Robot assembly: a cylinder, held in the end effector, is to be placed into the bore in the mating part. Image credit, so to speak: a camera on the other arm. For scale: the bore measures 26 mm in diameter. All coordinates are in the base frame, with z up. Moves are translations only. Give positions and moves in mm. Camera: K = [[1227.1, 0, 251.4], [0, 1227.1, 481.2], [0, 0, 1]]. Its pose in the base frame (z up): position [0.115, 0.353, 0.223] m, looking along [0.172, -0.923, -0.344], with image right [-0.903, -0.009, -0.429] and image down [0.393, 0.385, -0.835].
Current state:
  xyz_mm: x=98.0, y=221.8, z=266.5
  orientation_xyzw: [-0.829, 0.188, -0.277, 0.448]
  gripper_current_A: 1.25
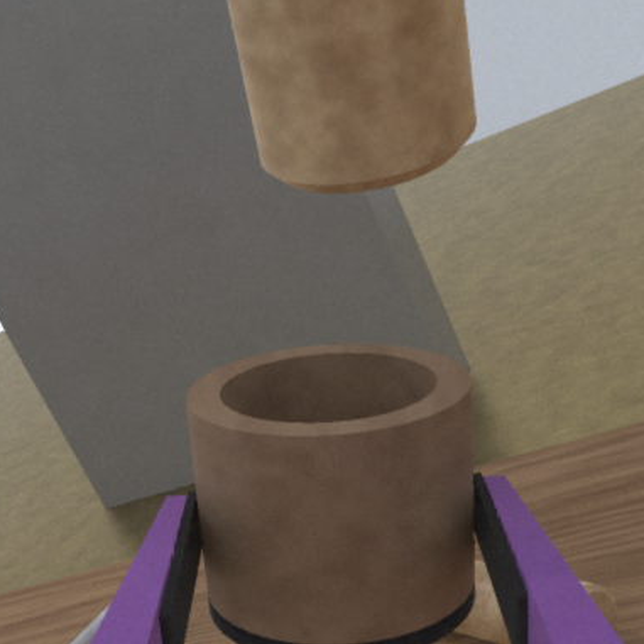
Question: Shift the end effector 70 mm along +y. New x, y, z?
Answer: x=98.0, y=291.8, z=266.5

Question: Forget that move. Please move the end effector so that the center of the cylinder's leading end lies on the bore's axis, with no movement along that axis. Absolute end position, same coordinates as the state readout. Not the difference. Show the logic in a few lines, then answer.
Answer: Now at x=98.0, y=221.8, z=266.5
Move by x=6.5, y=9.1, z=2.4
x: 98.0 + 6.5 = 104.5
y: 221.8 + 9.1 = 230.9
z: 266.5 + 2.4 = 268.9
Answer: x=104.5, y=230.9, z=268.9
